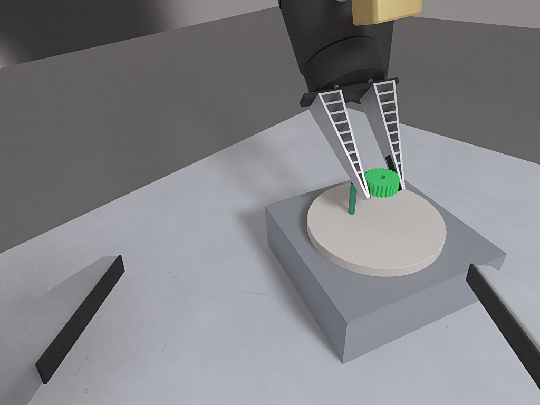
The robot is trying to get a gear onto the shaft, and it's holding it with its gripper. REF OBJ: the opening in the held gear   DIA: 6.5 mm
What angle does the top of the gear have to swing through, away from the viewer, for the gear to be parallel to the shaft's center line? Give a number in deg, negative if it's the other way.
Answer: 0

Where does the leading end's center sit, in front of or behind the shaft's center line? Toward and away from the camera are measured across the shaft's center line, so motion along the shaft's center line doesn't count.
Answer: In front

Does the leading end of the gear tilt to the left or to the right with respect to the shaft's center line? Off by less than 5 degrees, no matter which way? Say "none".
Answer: none

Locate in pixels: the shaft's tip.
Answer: (354, 183)

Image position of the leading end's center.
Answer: (379, 188)

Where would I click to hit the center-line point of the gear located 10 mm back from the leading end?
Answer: (381, 178)

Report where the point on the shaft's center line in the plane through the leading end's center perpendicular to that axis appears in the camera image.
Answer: (354, 182)

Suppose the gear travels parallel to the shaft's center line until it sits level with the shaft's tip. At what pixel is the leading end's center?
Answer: (379, 188)

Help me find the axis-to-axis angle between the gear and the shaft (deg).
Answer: 0 degrees
